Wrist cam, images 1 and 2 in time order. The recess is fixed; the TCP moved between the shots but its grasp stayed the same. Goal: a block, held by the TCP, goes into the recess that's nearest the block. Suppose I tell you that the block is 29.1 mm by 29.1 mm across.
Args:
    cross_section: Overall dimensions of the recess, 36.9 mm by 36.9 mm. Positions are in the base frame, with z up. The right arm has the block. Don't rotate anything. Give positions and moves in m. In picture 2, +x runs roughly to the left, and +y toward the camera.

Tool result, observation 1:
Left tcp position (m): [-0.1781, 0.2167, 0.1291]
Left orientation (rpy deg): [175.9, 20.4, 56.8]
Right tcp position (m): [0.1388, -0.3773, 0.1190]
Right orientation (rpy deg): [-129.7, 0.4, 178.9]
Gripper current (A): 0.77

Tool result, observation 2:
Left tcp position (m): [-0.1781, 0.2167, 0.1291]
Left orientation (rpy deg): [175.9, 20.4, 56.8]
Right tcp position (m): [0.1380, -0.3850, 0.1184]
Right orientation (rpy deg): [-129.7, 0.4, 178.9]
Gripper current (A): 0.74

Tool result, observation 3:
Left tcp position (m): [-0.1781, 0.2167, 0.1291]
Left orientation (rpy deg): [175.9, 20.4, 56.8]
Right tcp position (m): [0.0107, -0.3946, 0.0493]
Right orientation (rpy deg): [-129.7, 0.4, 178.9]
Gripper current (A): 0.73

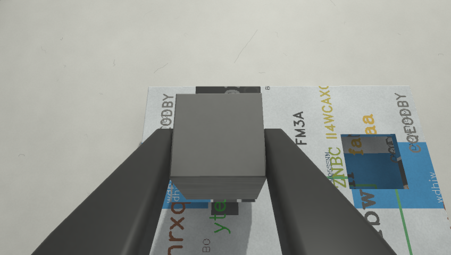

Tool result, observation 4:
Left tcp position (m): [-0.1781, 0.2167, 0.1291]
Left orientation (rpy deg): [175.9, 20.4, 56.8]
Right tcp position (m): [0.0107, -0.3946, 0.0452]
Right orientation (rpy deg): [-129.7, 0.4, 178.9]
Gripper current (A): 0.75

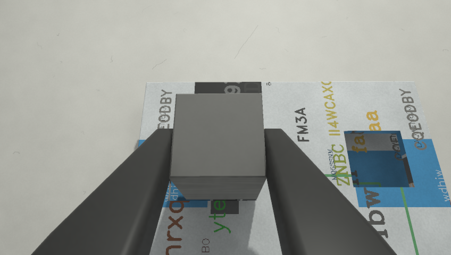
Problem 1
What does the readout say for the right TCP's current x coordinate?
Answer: 0.0107
